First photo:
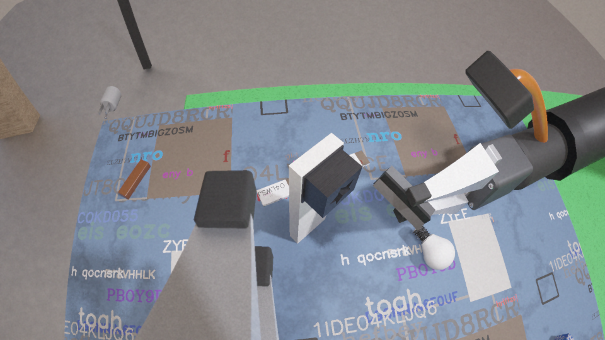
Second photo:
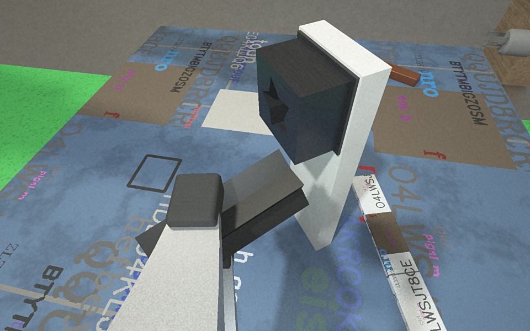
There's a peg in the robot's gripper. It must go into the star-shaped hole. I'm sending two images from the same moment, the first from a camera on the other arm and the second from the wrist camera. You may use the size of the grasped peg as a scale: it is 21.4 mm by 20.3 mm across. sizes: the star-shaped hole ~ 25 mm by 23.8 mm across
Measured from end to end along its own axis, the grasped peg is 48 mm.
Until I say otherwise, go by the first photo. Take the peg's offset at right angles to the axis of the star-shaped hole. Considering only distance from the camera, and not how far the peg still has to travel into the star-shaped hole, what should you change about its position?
Move it closer to the camera

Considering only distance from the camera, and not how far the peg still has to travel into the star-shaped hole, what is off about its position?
It is too far from the camera

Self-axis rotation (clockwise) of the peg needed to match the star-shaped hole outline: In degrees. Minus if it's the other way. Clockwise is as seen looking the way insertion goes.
0

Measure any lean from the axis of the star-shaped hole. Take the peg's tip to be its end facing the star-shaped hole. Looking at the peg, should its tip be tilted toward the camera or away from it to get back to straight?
away

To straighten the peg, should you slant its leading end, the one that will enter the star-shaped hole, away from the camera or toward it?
away

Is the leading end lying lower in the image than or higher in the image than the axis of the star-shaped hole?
higher

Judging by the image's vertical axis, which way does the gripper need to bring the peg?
Down

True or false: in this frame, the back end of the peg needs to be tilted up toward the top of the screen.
True

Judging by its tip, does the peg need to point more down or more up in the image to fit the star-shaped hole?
down
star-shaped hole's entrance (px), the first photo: (342, 193)
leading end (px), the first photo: (381, 176)
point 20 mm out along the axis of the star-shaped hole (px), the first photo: (363, 211)
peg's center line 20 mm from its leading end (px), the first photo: (400, 194)
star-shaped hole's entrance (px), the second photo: (275, 108)
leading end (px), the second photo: (291, 174)
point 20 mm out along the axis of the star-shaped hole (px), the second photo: (228, 123)
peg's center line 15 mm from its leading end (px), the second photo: (251, 199)
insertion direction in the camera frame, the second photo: [0.90, -0.34, 0.26]
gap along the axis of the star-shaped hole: 10.7 mm
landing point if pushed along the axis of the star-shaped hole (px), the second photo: (319, 163)
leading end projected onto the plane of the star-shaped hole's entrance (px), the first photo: (370, 167)
